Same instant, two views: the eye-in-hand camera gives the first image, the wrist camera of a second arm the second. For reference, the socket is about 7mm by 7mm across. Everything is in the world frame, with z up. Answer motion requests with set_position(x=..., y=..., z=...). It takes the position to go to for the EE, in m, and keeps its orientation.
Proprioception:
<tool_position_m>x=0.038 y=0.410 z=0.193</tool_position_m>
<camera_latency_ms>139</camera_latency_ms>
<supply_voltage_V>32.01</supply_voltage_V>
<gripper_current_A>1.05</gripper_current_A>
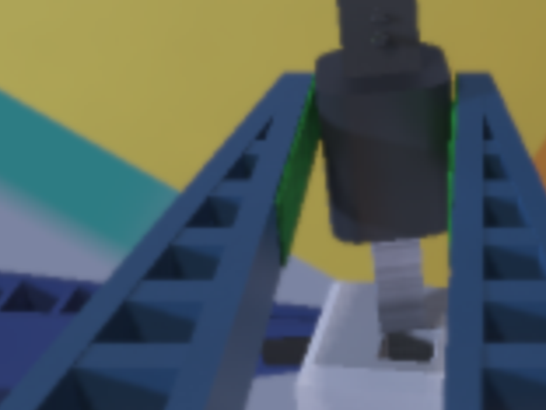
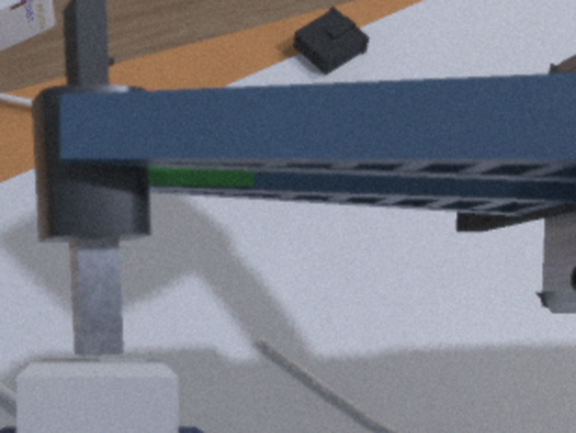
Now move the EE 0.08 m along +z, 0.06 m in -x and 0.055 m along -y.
set_position(x=-0.022, y=0.355, z=0.273)

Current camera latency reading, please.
139 ms
